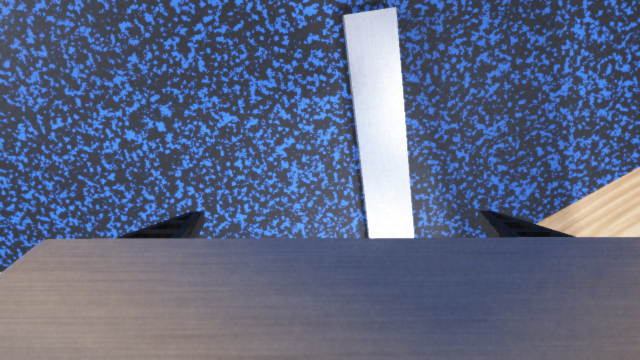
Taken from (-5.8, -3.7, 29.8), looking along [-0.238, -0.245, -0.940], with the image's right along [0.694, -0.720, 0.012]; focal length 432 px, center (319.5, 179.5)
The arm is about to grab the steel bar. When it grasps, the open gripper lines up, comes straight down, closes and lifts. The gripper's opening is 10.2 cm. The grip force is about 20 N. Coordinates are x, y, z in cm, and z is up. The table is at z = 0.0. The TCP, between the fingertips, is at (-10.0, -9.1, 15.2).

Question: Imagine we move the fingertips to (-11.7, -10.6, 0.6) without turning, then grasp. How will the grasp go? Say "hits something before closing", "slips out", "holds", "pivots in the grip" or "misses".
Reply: hits something before closing

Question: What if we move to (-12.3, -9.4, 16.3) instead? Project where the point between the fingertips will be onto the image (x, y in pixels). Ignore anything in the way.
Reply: (305, 276)

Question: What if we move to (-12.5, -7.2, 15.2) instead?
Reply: (257, 228)

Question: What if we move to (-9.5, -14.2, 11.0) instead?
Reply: (417, 238)

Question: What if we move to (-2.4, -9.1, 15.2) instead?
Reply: (503, 65)

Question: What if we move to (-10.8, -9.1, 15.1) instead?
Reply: (326, 230)

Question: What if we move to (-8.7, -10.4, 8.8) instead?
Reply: (370, 162)

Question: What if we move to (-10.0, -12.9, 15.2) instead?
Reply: (408, 276)

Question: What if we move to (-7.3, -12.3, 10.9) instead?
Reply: (424, 183)
